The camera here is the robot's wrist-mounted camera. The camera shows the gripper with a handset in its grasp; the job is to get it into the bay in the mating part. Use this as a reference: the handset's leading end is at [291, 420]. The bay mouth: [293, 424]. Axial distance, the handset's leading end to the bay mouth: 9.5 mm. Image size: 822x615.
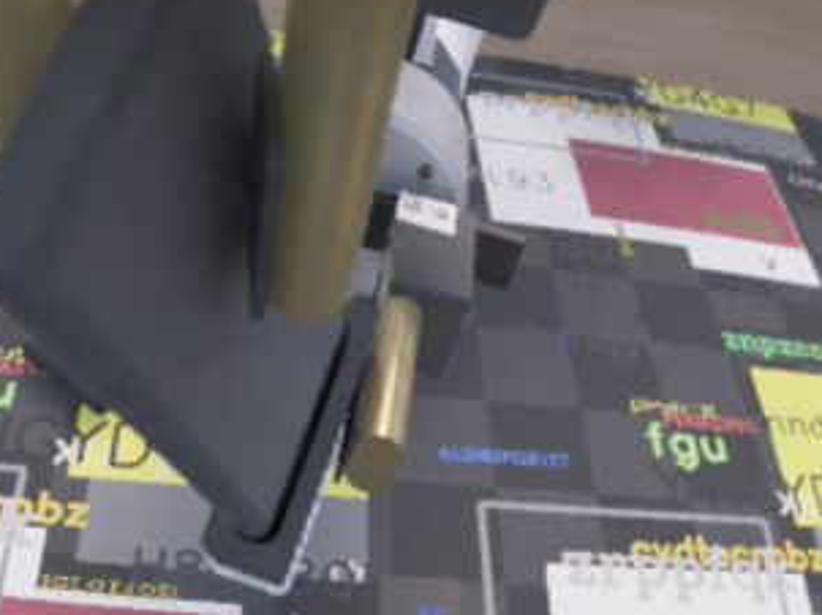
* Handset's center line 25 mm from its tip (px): [271, 380]
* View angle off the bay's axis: 12.4°
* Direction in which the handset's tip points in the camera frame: [0.22, 0.28, 0.94]
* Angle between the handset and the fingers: 19.3°
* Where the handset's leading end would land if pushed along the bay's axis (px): [290, 430]
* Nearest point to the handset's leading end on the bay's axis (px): [294, 414]
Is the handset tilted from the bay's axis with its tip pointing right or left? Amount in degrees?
9.4° right
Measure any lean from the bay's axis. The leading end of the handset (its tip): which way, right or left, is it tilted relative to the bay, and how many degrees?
Right, 9.4°
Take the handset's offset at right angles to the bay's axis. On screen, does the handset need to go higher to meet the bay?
Yes
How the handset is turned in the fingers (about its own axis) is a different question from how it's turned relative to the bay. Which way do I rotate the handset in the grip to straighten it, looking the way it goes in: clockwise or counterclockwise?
counterclockwise
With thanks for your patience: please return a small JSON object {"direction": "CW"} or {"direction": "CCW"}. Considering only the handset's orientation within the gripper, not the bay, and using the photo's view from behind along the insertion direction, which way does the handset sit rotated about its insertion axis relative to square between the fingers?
{"direction": "CW"}
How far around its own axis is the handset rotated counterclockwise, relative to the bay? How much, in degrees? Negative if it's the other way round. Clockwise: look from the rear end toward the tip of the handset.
-0.2
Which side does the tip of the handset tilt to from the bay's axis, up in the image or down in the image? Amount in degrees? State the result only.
4.6° down
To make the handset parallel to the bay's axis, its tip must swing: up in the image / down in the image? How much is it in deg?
4.6° up
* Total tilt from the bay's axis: 10.5°
